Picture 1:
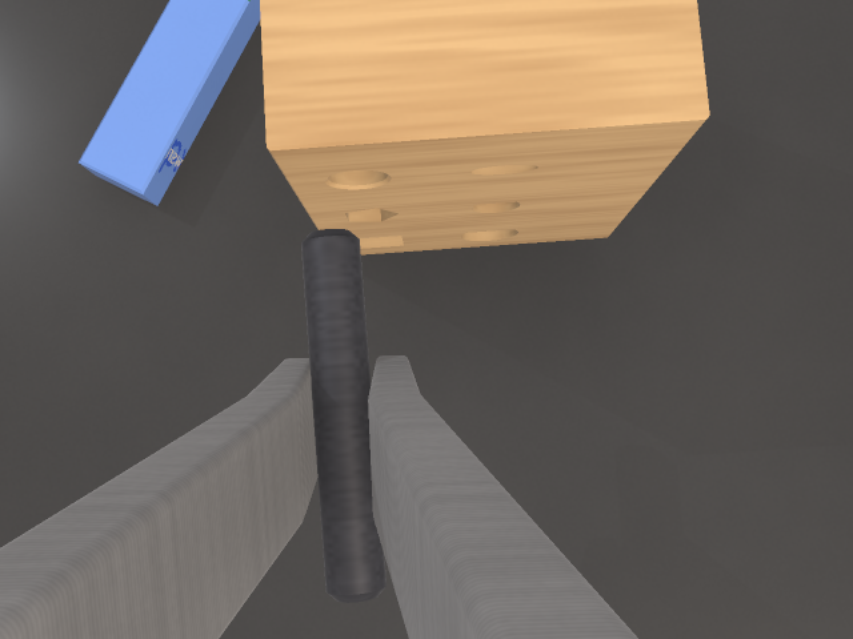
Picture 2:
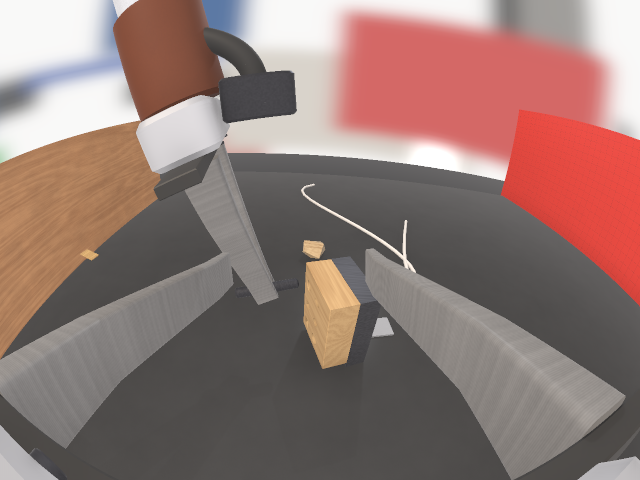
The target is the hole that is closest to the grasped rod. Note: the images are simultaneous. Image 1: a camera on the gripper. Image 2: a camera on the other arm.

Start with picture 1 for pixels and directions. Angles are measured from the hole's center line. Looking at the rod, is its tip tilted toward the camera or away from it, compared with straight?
toward

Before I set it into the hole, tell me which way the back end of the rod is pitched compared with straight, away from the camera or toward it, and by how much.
Away from the camera by 2°

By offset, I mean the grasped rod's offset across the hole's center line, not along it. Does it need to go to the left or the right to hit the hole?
right
